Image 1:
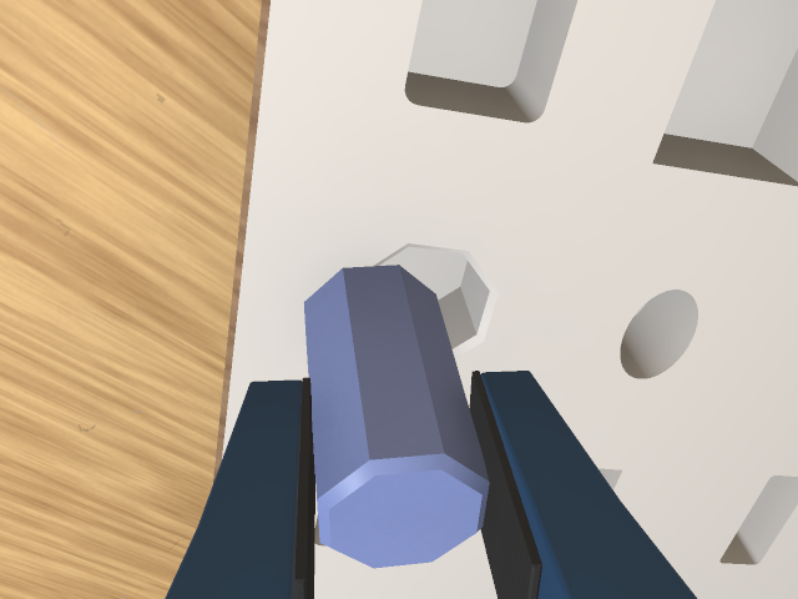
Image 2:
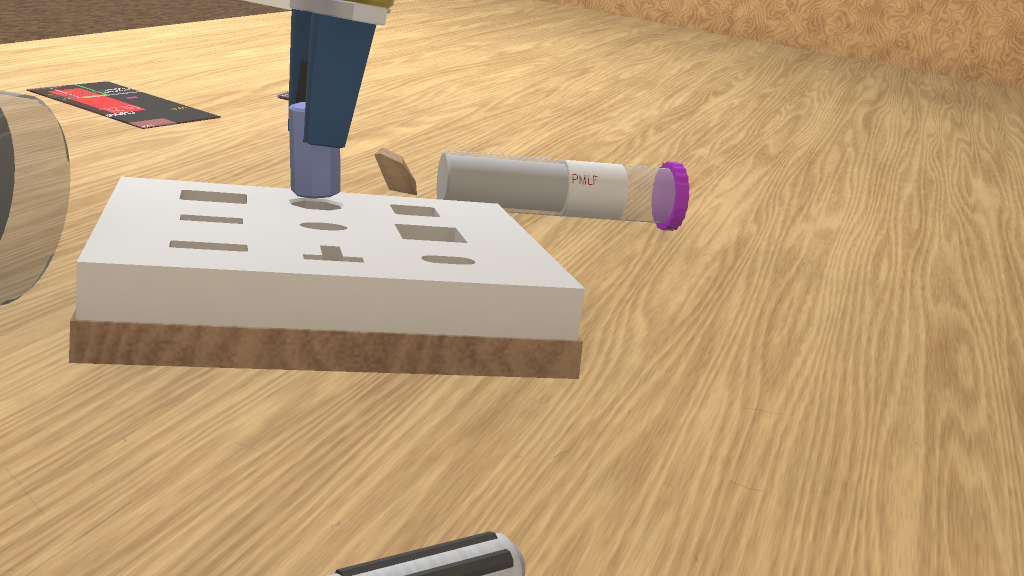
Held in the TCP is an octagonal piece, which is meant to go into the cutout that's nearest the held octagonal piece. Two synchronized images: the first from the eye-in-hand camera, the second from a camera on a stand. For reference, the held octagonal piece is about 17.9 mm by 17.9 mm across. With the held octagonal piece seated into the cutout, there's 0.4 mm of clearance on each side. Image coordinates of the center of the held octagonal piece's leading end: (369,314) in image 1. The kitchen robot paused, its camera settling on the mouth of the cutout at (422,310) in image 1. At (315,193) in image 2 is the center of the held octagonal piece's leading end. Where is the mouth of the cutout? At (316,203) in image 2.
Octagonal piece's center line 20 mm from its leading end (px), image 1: (388,420)
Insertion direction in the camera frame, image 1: [-0.11, -0.53, 0.84]
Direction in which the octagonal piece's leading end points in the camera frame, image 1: [-0.14, -0.61, 0.78]
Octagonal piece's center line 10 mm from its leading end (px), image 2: (315,167)
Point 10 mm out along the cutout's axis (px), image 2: (318,178)
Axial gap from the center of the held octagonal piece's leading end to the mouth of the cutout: 2.6 mm
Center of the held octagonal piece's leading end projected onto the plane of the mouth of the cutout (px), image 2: (315,199)
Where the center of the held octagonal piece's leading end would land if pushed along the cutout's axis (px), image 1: (368,304)
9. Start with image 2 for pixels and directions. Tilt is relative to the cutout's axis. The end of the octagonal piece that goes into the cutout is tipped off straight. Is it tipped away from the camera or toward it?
away
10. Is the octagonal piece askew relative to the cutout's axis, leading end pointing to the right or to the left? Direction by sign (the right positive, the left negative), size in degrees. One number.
5
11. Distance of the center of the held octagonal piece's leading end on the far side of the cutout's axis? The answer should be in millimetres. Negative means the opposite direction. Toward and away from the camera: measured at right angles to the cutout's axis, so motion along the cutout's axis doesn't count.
7.9
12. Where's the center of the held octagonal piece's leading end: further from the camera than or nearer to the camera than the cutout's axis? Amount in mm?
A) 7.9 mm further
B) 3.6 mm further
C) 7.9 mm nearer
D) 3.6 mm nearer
A
